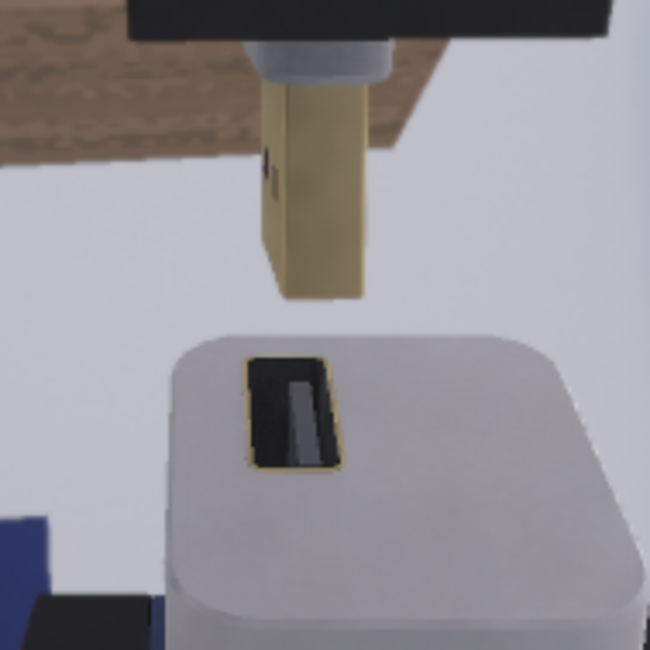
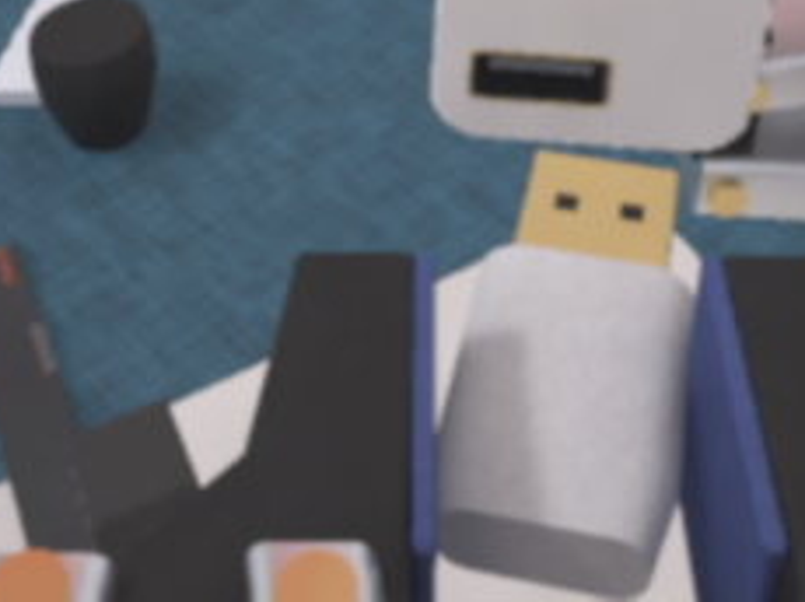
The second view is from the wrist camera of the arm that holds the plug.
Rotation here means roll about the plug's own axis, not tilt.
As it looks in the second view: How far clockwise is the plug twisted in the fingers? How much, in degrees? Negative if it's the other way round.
-2
